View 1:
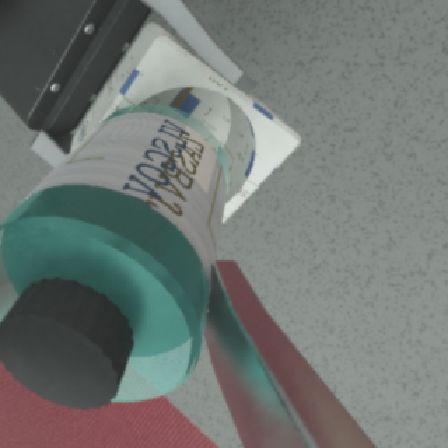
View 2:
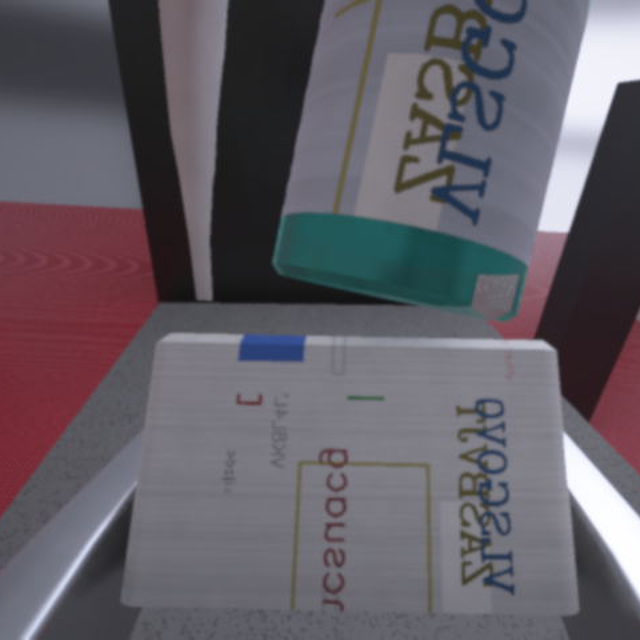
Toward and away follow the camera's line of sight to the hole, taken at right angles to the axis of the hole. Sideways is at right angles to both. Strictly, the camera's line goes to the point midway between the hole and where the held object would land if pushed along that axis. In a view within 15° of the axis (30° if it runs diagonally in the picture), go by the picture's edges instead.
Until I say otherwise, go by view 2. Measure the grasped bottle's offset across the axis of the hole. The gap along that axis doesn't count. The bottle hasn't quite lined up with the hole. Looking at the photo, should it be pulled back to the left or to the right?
It should be pulled back to the left.

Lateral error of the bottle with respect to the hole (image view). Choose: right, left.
Right

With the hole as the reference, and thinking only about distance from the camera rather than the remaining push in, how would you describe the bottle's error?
Closer to the camera than the target

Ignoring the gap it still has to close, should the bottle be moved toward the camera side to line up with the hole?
No

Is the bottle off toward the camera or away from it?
toward

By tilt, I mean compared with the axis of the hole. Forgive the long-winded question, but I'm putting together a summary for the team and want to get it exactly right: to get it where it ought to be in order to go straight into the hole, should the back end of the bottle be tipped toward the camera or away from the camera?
Away

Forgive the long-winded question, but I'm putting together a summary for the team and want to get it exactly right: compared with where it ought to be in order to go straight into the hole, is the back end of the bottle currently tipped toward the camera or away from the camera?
Toward

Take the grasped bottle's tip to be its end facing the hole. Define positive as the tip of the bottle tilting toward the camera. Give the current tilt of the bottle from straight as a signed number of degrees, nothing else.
-15

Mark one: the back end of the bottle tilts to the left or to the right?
right

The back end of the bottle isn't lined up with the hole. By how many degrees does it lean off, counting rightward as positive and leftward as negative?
+11°
